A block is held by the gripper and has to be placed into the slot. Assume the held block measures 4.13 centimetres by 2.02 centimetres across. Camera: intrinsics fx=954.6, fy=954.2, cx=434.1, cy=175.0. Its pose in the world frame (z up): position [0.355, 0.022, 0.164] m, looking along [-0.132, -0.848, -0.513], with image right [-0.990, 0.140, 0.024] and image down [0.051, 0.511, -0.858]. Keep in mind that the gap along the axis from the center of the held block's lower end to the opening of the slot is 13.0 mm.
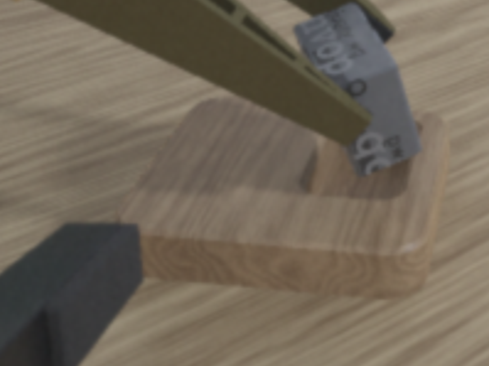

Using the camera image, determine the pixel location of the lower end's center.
(370, 129)
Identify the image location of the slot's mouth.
(363, 153)
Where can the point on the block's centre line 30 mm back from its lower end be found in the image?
(342, 45)
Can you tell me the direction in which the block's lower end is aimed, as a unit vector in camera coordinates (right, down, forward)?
[0.22, 0.75, 0.63]
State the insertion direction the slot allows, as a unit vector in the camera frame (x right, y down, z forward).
[-0.02, 0.86, 0.51]
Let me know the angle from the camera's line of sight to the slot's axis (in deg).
60 deg
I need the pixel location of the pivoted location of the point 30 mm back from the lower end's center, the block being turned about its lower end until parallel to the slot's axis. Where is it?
(369, 35)
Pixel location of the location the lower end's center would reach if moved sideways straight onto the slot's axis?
(363, 116)
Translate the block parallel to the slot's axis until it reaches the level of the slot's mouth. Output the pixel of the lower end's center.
(370, 167)
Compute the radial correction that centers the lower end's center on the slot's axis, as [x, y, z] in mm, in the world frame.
[1.4, -8.7, 0.0]
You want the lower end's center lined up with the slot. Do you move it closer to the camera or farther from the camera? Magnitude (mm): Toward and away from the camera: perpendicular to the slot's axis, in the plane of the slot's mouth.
Farther, 8.6 mm
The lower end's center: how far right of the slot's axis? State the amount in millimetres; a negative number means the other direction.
2.1
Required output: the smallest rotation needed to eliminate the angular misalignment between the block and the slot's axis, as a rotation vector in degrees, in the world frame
[7, -15, 0]
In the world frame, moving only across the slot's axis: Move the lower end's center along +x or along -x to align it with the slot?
+x
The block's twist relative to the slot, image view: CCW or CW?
CCW
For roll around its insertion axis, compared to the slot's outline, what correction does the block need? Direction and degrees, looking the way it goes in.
Clockwise 26°
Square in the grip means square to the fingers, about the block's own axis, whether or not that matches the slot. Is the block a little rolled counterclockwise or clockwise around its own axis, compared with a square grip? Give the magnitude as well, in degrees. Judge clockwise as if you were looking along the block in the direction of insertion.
Counterclockwise, 25 deg
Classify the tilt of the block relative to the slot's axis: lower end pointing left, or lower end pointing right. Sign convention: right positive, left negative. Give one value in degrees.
15
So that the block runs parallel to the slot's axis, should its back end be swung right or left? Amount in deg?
Right, 15 deg
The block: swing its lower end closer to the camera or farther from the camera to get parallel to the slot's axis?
Closer
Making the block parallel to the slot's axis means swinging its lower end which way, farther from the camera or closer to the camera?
Closer
